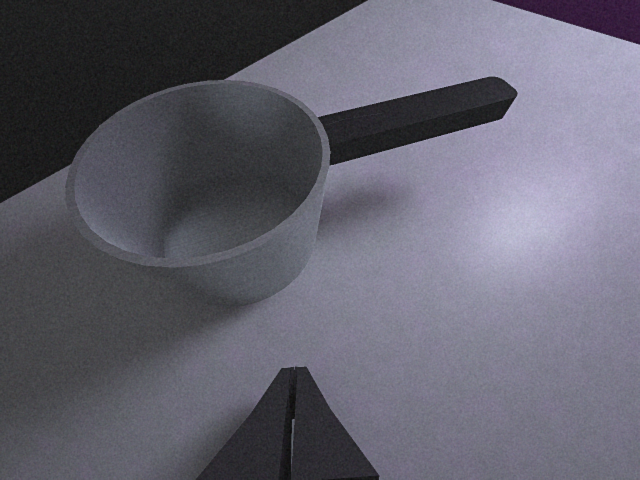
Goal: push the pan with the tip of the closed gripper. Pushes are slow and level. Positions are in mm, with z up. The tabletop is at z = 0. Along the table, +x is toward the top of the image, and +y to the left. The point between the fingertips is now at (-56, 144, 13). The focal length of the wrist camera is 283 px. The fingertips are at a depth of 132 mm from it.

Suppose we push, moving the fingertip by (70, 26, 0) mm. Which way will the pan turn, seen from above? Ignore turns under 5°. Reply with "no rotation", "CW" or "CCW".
no rotation

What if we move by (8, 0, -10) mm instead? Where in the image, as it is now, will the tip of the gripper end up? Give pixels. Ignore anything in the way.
(297, 363)

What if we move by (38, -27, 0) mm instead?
(348, 300)
